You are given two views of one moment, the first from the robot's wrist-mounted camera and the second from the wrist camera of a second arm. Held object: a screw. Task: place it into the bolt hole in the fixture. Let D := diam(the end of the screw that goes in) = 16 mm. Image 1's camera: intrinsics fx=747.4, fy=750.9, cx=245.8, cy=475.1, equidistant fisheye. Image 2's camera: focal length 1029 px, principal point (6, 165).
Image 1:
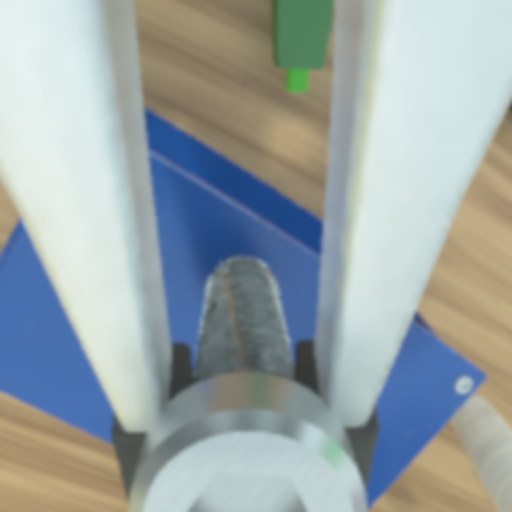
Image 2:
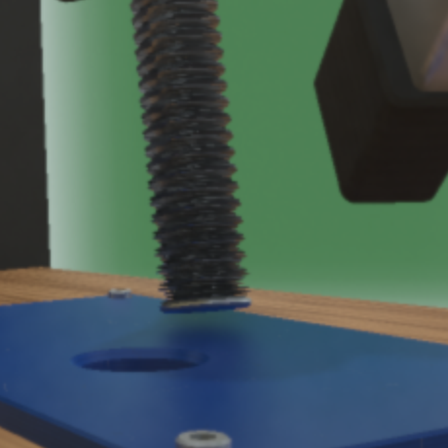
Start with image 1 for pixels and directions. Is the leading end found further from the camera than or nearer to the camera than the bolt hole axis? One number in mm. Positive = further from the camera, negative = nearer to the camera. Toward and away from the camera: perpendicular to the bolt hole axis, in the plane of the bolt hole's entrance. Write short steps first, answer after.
Image 1: leading end at (242, 288), bolt hole at (247, 408)
Image 2: leading end at (205, 309), bolt hole at (138, 358)
Let g be the gap along the axis, d the offset away from image 1's camera, and s the offset to the right in image 1
s ≈ 6.7 mm
In image 1 it looks -26.5 mm out along the axis: 0.54 g + 0.84 d - 0.03 s = -26.5
In image 2 it looks 8.0 mm out along the axis: 0.98 g - 0.17 d - 0.03 s = 8.0
Solving: g = 2.6 mm, d = -33.0 mm
So: -33.0

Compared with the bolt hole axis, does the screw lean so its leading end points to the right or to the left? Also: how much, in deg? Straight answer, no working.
5° right

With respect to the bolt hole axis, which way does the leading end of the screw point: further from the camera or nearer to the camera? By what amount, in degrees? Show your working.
If it were straight, the screw would be seen about 24° from end-on
It's seen about 14° from end-on
Its rear end leans 24 - 14 = 10° nearer to the camera, so its leading end points further from the camera
So: 10° further

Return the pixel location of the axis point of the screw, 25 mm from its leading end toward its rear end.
(242, 318)

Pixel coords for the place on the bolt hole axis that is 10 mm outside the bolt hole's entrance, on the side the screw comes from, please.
(253, 429)

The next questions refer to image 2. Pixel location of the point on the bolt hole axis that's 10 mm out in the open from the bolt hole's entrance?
(136, 287)

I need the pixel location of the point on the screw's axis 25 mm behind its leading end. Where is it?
(190, 165)

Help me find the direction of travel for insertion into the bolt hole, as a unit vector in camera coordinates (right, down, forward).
[0.04, 1.00, -0.01]

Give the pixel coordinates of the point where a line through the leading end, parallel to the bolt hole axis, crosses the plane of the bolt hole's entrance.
(206, 324)

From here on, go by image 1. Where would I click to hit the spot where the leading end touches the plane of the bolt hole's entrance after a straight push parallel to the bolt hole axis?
(240, 284)
